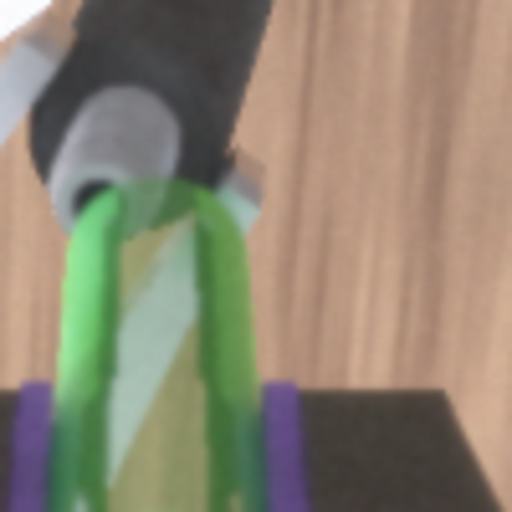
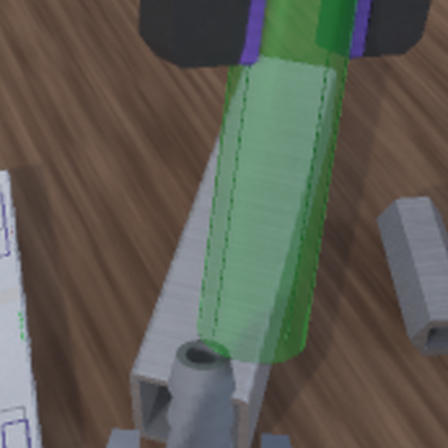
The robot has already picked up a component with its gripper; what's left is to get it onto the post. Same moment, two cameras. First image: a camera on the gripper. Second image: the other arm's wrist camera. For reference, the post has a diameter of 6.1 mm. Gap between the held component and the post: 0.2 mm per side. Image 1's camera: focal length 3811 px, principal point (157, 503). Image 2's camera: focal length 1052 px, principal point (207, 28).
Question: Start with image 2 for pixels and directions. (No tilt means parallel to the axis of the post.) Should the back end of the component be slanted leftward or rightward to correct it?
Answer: It should be slanted leftward.
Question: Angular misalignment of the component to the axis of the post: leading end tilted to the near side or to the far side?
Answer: Near side
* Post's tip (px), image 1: (99, 205)
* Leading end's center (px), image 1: (157, 263)
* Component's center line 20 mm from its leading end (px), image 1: (157, 392)
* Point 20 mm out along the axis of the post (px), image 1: (50, 325)
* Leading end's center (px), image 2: (250, 336)
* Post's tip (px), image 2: (202, 354)
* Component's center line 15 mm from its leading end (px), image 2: (272, 175)
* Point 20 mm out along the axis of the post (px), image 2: (209, 142)
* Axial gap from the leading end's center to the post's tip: 2.0 mm
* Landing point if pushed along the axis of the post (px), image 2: (249, 356)
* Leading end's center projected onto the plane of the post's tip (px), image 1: (161, 251)
